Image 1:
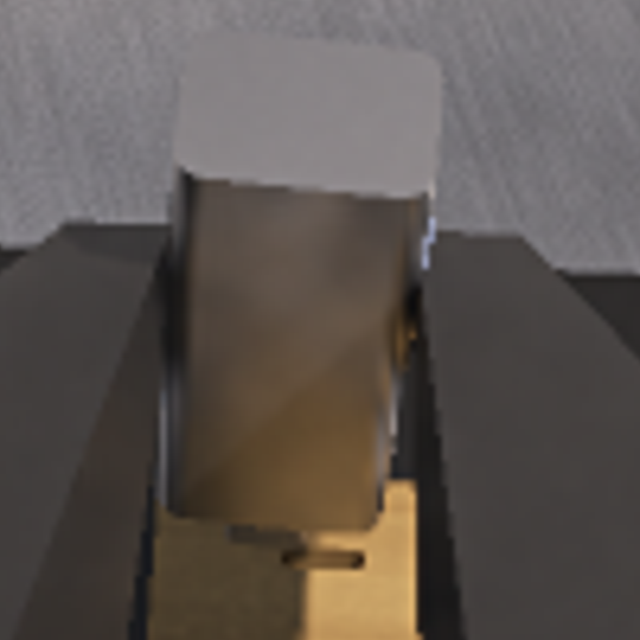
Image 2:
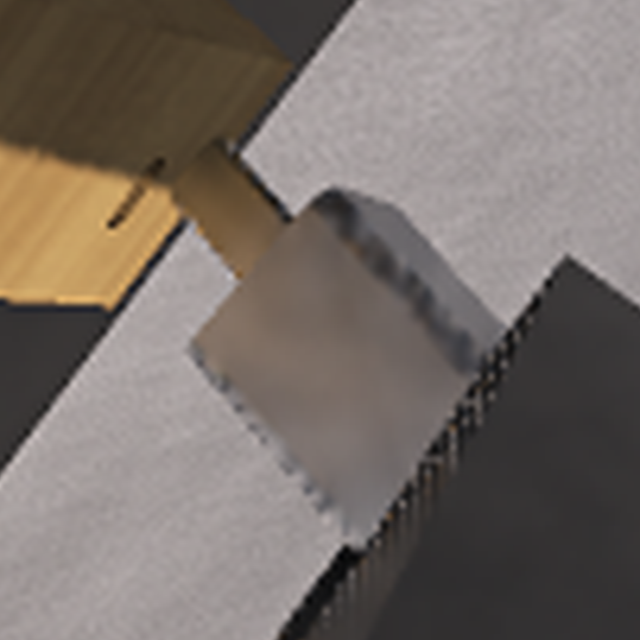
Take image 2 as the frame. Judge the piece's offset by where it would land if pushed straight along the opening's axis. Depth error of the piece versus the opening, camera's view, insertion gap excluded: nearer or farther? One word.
nearer
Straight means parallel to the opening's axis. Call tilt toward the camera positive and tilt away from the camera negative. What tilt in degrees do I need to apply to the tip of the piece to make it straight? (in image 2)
+5°
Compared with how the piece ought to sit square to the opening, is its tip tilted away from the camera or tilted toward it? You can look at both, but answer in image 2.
Away from the camera
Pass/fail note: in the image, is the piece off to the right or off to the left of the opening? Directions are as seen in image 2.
Off to the right
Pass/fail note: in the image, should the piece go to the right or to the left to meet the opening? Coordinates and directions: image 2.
To the left
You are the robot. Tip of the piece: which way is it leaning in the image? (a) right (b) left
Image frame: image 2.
a
